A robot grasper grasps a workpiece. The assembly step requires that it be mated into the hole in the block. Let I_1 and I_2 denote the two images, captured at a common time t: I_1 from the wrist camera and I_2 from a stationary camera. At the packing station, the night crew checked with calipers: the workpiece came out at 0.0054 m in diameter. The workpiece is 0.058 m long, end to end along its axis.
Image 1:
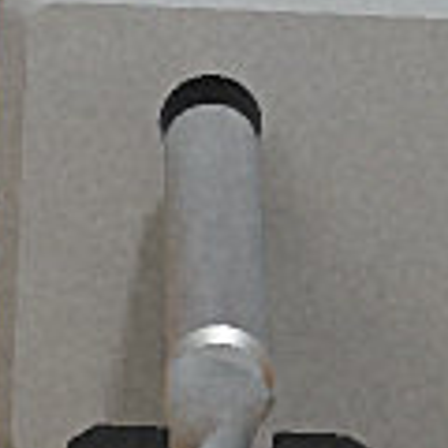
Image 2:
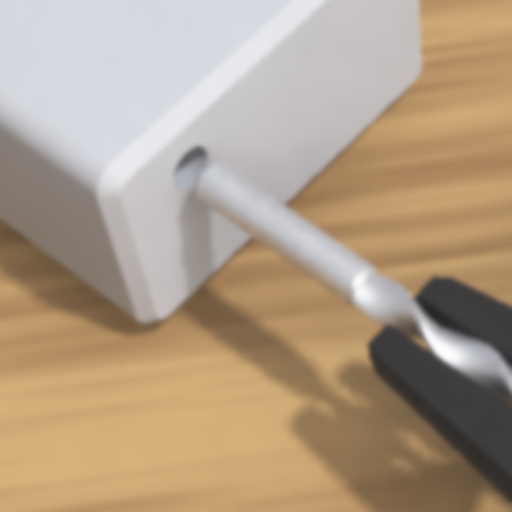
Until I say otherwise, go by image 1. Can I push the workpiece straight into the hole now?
Yes. It's lined up and straight, so slide it straight in.
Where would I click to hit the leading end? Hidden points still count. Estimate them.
(210, 143)
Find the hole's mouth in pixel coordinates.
(210, 122)
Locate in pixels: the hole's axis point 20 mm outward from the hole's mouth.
(216, 292)
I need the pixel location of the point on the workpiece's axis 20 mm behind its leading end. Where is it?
(216, 320)
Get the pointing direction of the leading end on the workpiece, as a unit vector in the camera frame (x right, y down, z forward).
[-0.01, -0.23, 0.97]
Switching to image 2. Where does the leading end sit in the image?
(207, 179)
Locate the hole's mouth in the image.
(190, 167)
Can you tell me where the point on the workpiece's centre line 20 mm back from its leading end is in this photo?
(328, 262)
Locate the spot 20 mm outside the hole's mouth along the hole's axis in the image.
(309, 249)
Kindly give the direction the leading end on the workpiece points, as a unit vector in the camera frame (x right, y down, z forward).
[-0.77, -0.55, 0.33]
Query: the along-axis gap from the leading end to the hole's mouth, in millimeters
3
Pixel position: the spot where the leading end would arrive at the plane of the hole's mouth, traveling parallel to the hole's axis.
(189, 166)
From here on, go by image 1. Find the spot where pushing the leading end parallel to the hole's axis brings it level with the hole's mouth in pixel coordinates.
(210, 119)
